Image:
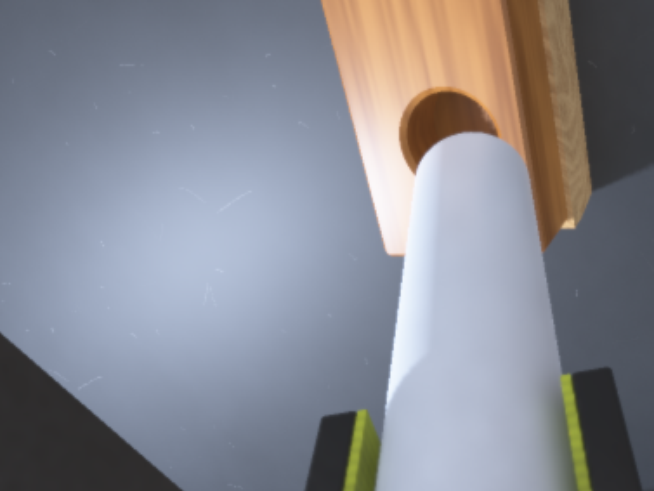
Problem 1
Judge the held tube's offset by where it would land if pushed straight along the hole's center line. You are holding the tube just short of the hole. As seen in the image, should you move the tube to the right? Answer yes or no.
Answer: No

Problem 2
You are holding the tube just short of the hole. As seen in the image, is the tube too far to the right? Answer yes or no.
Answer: Yes

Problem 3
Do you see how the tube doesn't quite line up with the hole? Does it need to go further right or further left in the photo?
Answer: It needs to go further left.

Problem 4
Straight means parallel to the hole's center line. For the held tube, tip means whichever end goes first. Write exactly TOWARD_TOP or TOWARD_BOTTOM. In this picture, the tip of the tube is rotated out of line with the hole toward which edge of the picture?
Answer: TOWARD_TOP

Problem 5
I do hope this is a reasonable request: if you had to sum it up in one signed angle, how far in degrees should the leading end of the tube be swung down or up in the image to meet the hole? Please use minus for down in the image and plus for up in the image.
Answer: -3.8°

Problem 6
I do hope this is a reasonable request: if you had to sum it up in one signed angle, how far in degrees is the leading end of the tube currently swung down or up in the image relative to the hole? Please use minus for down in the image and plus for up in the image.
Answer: +3.8°

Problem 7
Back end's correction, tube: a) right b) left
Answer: b

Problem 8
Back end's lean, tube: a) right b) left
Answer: a

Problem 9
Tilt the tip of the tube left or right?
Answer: Right

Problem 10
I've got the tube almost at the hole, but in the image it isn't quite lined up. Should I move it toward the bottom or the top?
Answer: top

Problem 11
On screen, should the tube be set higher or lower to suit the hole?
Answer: higher
